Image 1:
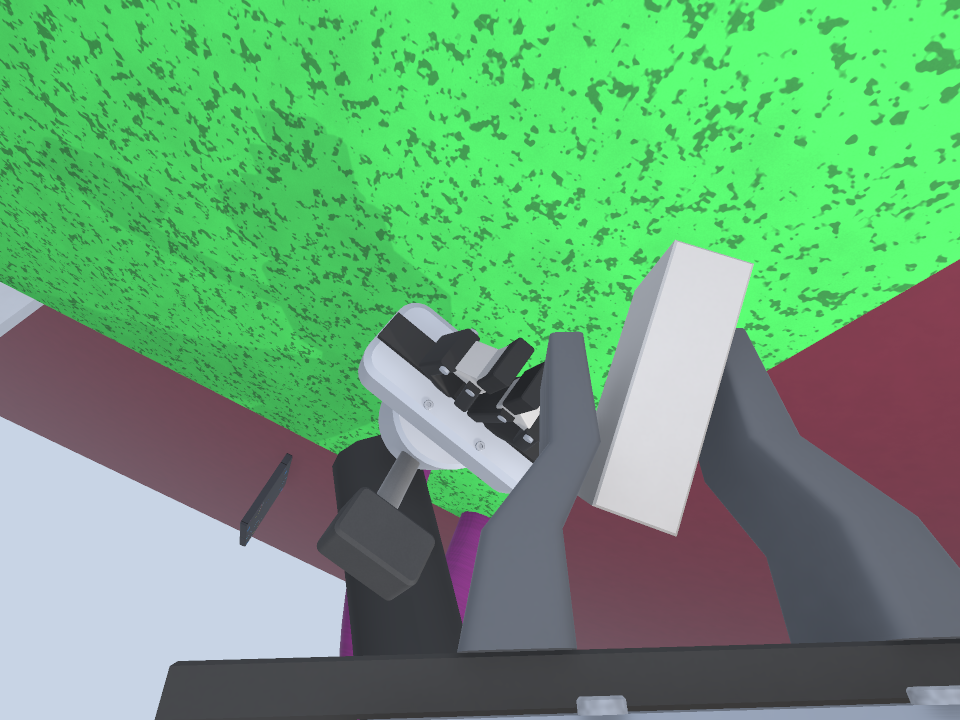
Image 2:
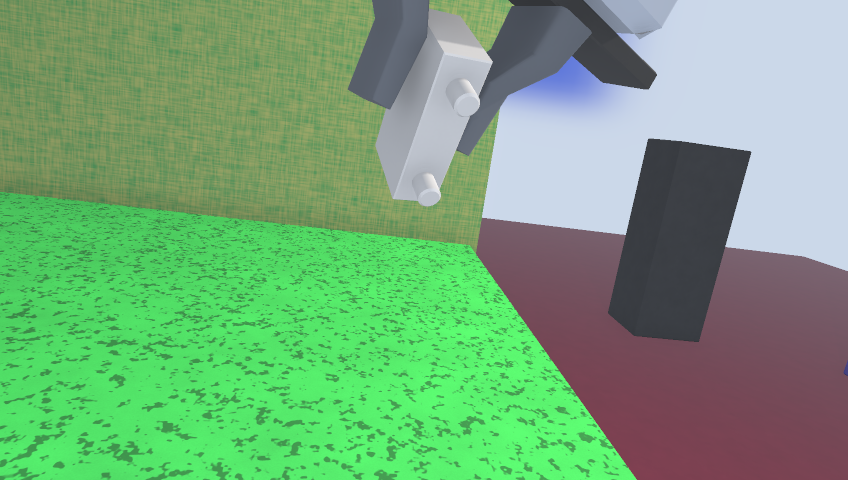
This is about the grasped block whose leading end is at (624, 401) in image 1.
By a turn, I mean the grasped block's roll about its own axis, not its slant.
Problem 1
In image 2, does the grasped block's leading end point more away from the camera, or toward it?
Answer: Toward
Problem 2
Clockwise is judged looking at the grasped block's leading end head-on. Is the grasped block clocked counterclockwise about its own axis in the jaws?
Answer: Yes
